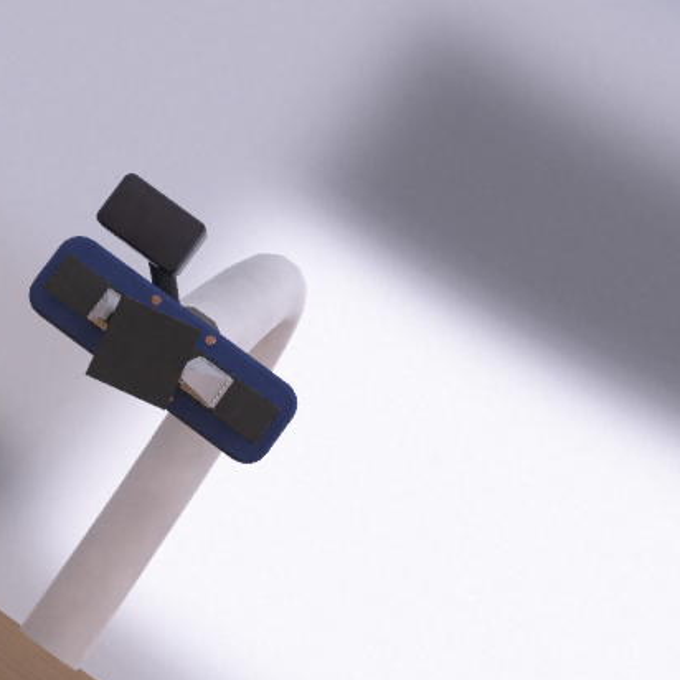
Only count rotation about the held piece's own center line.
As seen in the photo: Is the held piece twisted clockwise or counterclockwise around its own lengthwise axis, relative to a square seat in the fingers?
counterclockwise
